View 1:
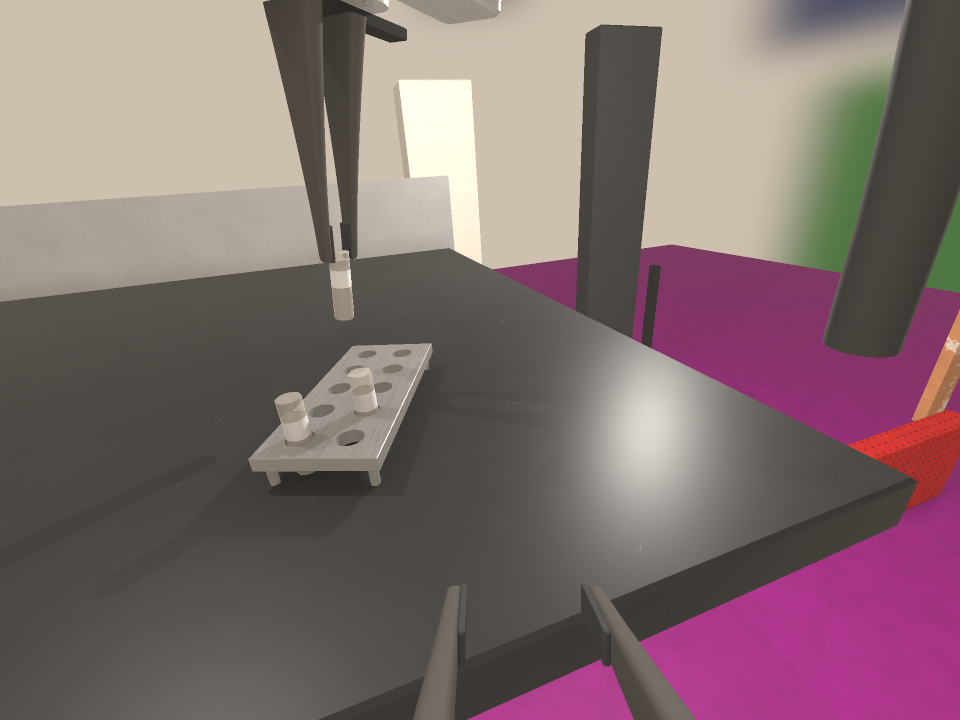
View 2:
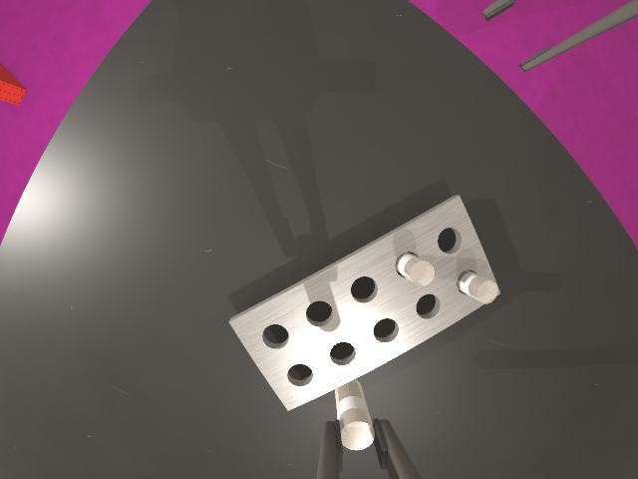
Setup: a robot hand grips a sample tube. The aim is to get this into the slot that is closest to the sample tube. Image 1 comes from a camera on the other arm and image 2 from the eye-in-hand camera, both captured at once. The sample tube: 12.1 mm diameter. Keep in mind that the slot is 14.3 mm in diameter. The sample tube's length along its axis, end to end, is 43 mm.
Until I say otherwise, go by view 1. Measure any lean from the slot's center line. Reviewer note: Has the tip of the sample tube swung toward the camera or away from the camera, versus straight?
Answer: The tip has swung 3.2° away from the camera.
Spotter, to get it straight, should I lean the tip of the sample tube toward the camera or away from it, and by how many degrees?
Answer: Toward the camera, 3.2°
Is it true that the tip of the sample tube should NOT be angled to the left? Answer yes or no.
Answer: yes
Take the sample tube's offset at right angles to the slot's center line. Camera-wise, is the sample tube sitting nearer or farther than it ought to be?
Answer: farther
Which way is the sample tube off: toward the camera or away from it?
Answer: Away from the camera, 1.9 mm.
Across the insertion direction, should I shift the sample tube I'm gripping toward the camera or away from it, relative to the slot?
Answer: I should shift it toward the camera.
